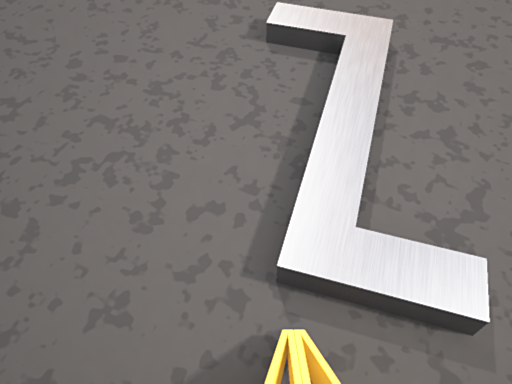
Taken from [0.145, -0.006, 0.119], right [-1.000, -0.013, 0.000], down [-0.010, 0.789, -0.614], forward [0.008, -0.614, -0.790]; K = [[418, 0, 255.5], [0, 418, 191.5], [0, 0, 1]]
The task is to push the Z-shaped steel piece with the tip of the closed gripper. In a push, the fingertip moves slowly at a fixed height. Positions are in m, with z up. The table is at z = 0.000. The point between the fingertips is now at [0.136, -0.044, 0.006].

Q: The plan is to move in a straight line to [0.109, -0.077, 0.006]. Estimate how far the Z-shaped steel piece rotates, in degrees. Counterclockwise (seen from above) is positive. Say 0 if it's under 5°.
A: 8
